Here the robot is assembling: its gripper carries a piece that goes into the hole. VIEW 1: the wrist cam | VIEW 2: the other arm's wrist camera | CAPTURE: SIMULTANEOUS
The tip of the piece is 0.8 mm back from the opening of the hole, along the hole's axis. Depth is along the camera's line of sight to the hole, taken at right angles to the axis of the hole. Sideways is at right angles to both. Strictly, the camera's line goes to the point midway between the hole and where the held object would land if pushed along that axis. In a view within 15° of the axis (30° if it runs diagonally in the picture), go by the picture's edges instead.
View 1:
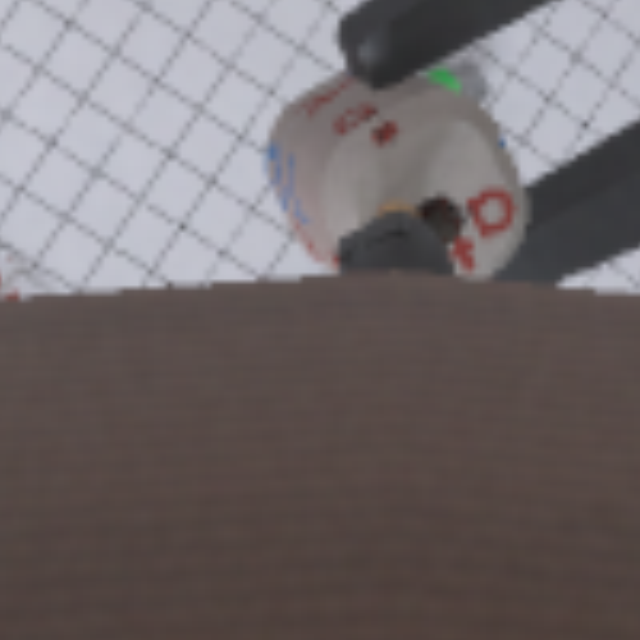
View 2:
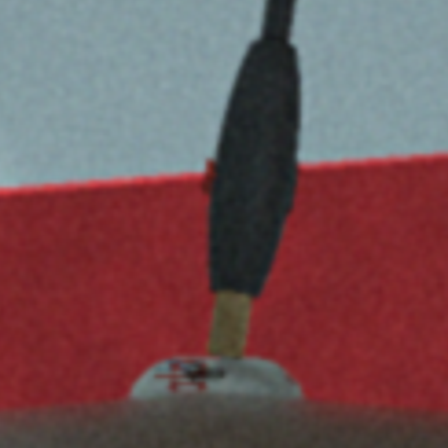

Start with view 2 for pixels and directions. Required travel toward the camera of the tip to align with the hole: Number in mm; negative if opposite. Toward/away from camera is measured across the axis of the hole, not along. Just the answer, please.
3.3
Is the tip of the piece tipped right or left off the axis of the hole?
Left
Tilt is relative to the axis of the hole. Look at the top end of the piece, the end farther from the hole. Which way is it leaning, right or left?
Right
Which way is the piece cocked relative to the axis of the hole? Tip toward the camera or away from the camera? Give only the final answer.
Toward
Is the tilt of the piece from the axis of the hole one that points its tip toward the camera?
Yes
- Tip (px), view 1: (397, 223)
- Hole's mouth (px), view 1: (438, 222)
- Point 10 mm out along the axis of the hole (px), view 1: (490, 252)
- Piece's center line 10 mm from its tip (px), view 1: (396, 257)
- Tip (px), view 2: (224, 356)
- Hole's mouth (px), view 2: (204, 374)
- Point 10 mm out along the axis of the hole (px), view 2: (204, 275)
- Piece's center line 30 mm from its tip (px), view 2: (269, 71)
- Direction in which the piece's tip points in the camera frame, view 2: [-0.16, 0.98, -0.13]
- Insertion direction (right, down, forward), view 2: [0.00, 0.98, 0.21]
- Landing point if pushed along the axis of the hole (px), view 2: (224, 364)
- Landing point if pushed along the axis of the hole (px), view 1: (393, 221)
